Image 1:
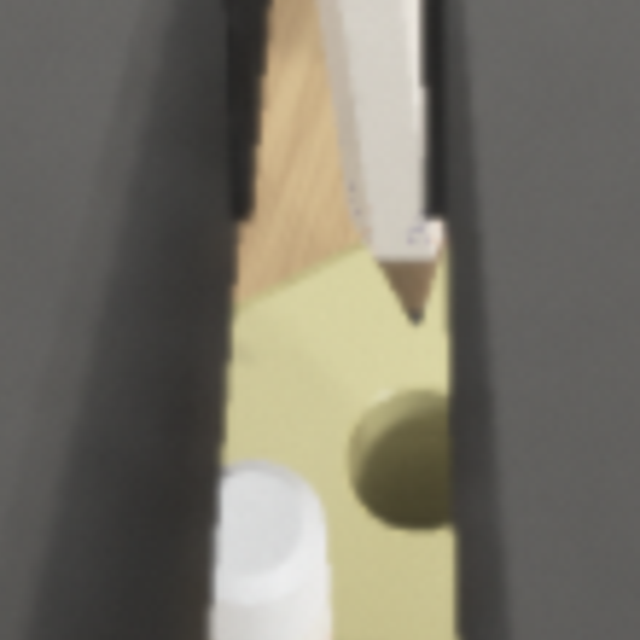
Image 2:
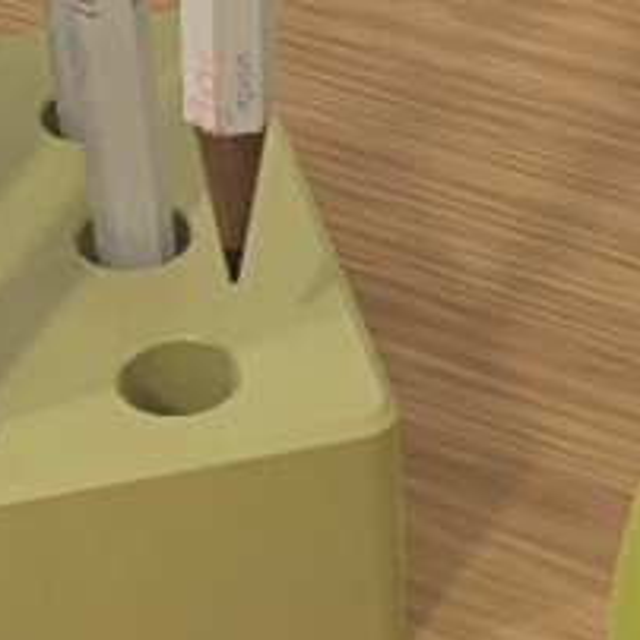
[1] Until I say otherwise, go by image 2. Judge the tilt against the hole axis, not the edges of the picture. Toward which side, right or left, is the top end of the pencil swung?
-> right
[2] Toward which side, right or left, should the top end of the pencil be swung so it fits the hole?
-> left
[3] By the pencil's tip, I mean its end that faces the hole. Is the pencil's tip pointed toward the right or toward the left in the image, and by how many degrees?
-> Toward the left, 3°
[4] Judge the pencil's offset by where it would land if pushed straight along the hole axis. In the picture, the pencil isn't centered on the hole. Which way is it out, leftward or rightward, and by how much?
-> Rightward, 5.3 mm
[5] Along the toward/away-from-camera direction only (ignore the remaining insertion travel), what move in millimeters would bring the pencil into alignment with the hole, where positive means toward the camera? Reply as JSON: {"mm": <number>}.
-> {"mm": -1.9}
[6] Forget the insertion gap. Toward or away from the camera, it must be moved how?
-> Away from the camera
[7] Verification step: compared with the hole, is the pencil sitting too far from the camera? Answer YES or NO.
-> NO
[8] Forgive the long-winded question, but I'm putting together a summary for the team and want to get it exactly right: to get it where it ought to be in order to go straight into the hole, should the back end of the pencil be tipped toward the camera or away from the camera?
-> Toward
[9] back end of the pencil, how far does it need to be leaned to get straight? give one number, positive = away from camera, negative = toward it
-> -2°
